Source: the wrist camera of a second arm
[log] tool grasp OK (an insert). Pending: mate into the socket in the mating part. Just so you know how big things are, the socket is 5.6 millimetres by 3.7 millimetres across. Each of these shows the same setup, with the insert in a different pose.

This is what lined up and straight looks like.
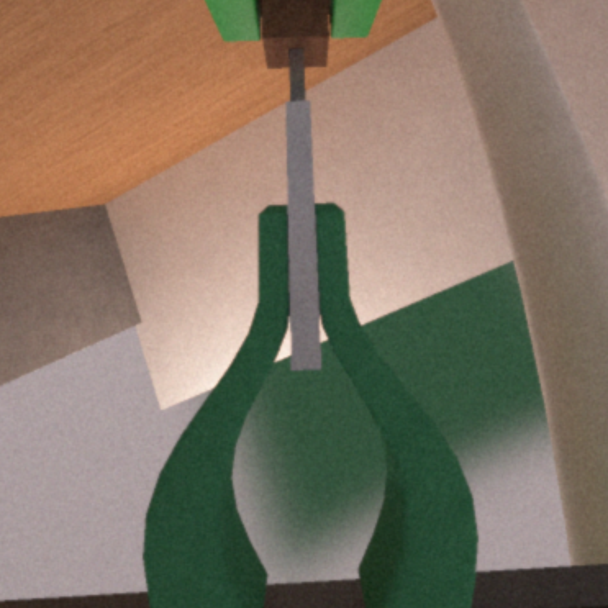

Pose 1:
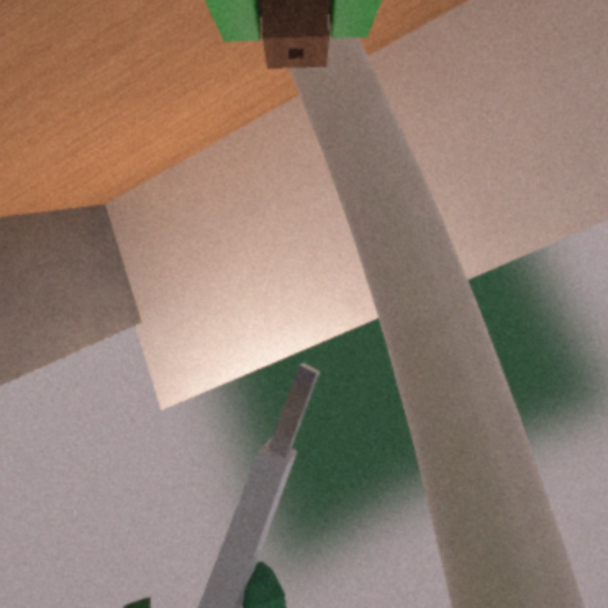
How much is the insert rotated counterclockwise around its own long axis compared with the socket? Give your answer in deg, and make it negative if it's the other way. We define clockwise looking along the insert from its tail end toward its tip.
8
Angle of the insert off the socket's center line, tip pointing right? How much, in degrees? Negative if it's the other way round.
25
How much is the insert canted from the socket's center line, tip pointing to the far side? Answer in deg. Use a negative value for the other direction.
-1
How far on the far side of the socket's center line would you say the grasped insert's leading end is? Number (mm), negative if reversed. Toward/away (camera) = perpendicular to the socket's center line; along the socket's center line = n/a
1.5
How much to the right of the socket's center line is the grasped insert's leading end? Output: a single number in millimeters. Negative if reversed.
0.6

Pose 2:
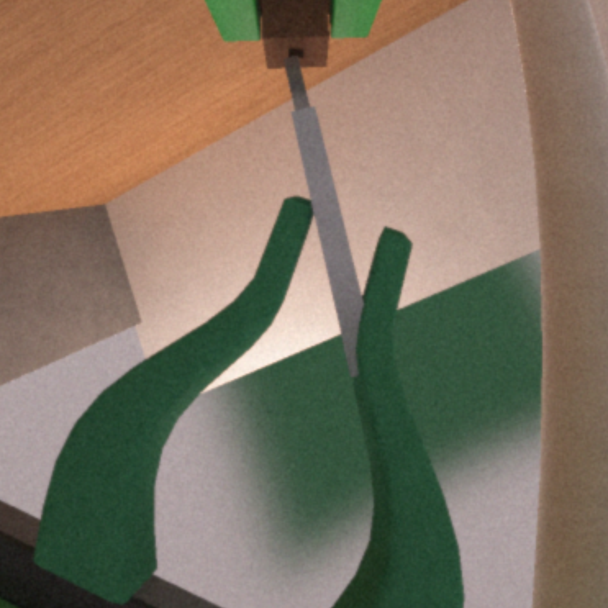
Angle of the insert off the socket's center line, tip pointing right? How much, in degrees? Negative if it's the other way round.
-11
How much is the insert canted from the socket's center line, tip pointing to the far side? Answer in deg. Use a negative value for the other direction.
-1
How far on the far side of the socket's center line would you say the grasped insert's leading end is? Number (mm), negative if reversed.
-0.5
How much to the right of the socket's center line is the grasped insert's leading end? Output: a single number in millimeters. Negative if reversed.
-1.3

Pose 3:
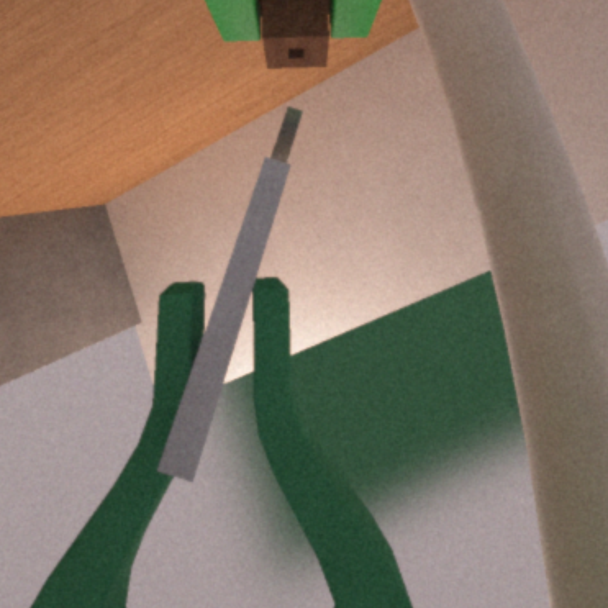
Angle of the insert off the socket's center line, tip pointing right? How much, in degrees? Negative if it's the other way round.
17
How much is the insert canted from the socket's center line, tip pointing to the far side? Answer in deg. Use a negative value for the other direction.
11
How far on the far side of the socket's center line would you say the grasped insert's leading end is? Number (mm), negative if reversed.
-3.3
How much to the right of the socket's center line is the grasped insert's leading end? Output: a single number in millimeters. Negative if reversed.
-0.9

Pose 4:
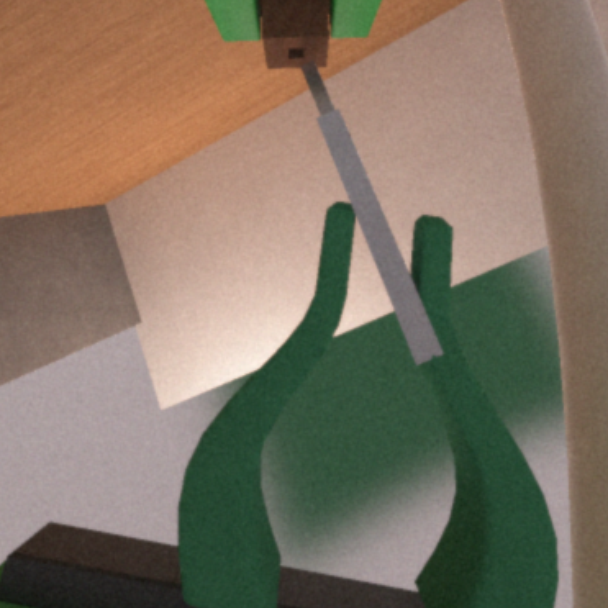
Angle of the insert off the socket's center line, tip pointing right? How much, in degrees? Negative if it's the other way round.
-19
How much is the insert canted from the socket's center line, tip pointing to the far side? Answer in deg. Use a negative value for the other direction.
-1
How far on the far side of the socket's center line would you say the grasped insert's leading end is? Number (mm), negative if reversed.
1.6
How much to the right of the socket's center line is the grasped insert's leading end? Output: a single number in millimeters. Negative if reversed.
2.8

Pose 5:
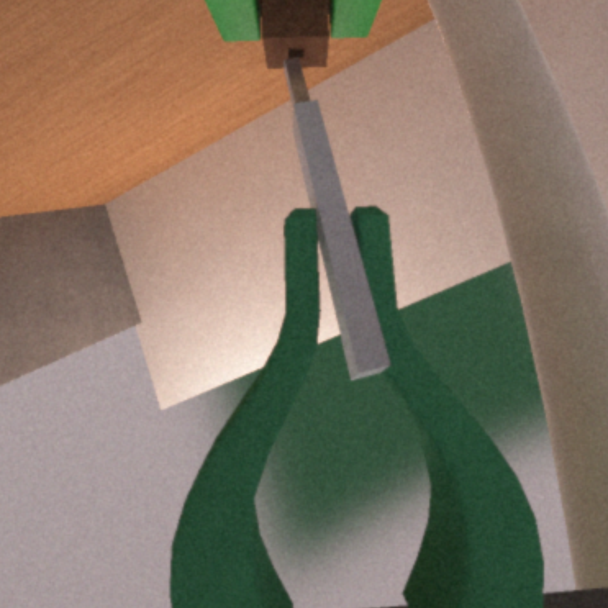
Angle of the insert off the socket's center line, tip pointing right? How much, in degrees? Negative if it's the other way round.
-11
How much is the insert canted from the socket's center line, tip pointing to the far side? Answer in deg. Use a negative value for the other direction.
10
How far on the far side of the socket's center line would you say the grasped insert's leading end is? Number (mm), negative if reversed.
0.1
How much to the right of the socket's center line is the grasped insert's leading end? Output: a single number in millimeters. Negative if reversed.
-1.2

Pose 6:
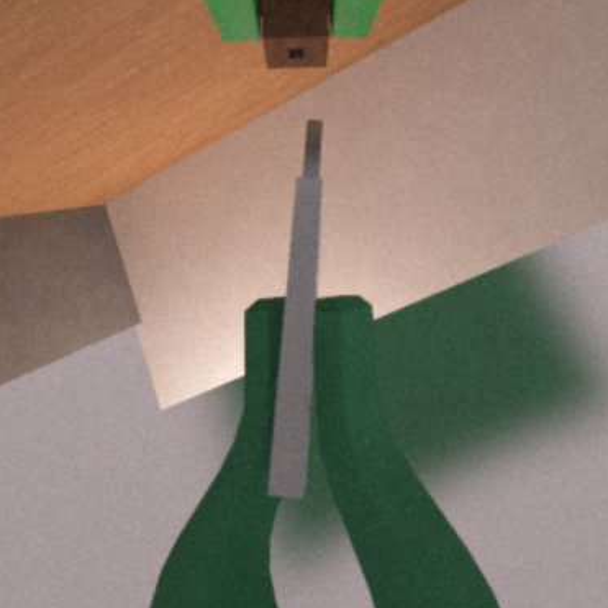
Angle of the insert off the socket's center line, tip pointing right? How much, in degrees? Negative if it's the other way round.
6
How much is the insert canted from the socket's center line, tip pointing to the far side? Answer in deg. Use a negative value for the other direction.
5
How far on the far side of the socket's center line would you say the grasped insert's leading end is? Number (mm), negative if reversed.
-0.3
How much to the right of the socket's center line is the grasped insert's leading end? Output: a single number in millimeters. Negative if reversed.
3.7

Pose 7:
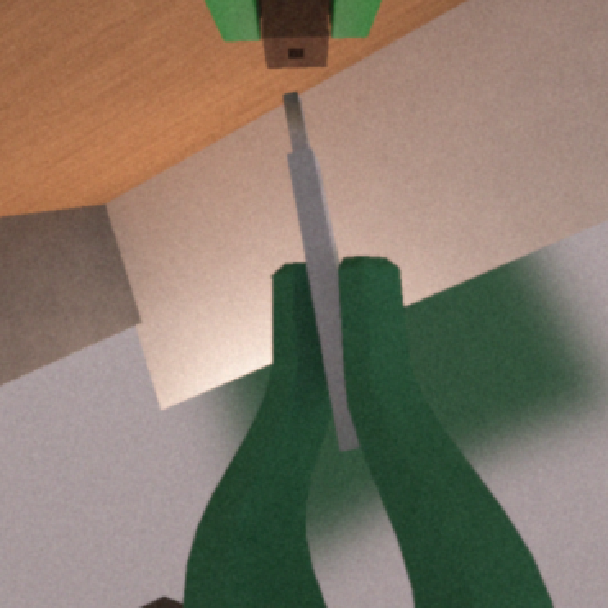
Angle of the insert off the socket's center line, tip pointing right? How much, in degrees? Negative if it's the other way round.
-9
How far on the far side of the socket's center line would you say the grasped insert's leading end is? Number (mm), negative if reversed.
-3.1
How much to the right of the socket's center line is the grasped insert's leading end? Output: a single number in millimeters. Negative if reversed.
-1.4
